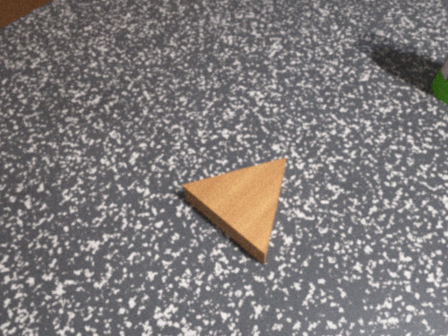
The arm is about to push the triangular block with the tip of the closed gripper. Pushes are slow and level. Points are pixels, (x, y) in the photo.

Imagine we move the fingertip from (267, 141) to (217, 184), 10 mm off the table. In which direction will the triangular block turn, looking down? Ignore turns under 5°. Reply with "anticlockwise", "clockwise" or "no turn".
anticlockwise
